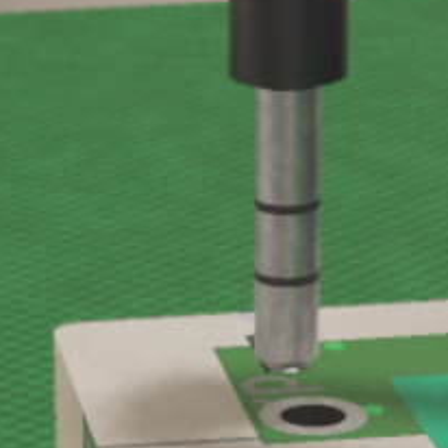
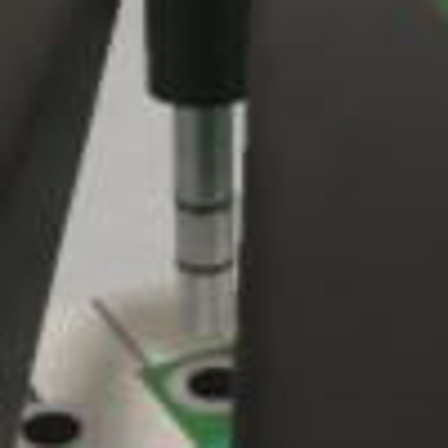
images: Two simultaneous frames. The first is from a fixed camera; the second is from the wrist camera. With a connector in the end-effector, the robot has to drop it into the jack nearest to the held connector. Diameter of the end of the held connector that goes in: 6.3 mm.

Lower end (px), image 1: [286, 361]
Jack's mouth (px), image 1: [313, 416]
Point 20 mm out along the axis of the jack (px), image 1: [315, 229]
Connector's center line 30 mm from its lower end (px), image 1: [288, 74]
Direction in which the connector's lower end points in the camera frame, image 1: [0.06, 0.94, 0.35]
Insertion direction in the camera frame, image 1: [0.06, 0.93, 0.35]
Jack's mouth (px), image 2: [216, 384]
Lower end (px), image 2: [206, 328]
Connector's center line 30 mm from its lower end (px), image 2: [201, 85]
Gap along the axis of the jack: 6 mm
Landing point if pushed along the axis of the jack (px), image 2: [207, 371]
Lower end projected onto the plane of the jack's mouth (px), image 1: [285, 416]

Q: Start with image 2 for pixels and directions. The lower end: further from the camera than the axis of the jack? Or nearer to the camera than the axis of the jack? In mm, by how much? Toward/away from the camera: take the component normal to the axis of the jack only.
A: Further, 3 mm

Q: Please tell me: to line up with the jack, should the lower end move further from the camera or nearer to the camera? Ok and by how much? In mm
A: Nearer, 3 mm
